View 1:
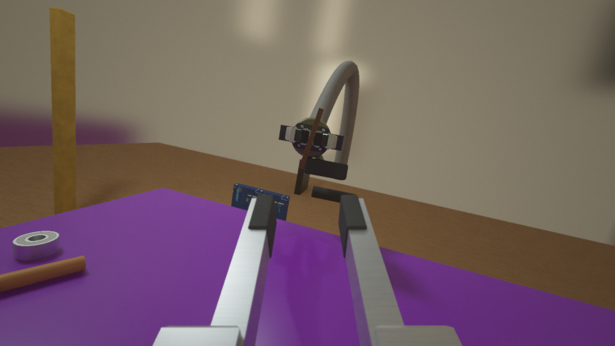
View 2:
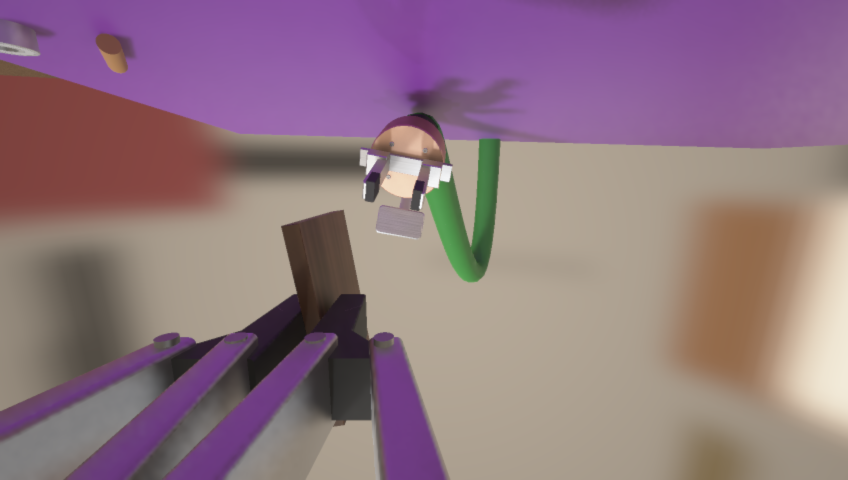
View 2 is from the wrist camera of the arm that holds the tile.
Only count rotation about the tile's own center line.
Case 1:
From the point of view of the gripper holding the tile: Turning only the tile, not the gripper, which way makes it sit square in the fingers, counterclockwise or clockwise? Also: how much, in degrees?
Clockwise, 9 deg
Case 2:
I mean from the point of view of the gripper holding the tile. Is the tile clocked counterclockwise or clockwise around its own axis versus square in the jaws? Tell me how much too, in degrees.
Counterclockwise, 9 deg
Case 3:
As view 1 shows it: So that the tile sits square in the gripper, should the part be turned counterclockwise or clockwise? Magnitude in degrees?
Counterclockwise, 9 deg
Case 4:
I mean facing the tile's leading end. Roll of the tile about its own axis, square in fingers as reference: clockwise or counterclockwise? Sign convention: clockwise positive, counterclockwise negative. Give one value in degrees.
9
